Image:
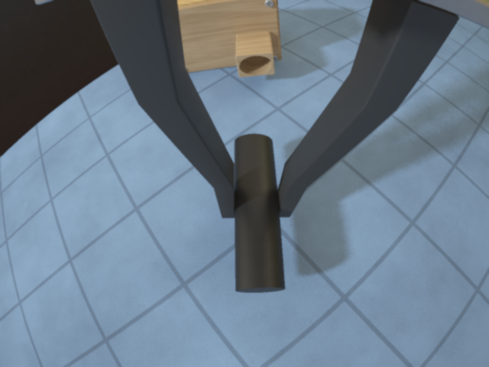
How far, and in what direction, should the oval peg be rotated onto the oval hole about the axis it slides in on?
9 degrees counterclockwise
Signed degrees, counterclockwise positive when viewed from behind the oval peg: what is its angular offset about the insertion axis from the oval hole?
-9
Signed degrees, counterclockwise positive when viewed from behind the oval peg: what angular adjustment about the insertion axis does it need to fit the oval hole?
+9
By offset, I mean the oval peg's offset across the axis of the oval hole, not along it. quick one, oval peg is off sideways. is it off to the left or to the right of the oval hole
to the left
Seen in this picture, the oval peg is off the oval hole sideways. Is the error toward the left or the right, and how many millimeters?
Toward the left, 3.5 mm
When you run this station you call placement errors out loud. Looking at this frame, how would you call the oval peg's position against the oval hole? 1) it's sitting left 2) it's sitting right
1
